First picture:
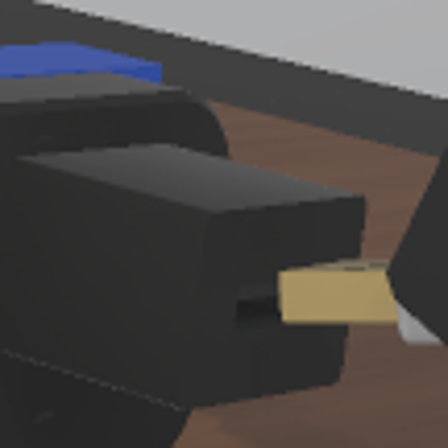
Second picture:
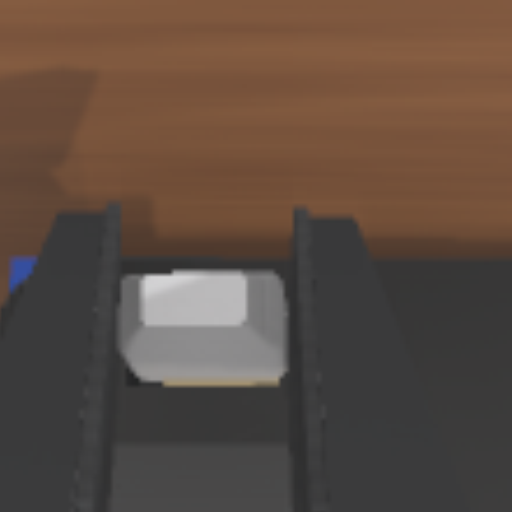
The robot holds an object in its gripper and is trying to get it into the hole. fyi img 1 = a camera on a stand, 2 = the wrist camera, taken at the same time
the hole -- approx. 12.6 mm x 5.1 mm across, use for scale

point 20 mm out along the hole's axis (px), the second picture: (177, 280)
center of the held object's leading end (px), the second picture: (221, 364)
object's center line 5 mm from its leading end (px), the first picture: (362, 291)

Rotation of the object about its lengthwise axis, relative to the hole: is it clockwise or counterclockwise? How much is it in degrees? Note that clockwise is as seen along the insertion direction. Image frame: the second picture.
0 degrees
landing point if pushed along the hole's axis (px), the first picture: (254, 274)

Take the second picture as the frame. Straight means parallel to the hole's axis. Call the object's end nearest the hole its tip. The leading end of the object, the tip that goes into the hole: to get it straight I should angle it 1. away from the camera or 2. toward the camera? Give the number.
2
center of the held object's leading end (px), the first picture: (312, 291)

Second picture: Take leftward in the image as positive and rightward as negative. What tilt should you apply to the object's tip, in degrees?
5°

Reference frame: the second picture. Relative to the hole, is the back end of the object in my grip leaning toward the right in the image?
No
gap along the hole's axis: 6 mm
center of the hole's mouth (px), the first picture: (276, 300)
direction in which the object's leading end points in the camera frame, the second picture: [0.05, 0.30, 0.95]

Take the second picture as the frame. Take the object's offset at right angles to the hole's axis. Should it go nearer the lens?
No

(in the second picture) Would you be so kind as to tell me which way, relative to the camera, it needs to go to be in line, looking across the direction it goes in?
Away from the camera

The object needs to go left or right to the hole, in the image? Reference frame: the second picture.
Left

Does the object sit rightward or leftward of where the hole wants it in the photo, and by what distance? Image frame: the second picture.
Rightward, 4 mm
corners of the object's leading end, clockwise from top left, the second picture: (165, 344), (278, 342), (278, 385), (164, 387)
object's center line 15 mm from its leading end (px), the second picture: (208, 335)
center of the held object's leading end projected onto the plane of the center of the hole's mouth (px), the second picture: (221, 389)
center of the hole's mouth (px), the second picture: (183, 365)
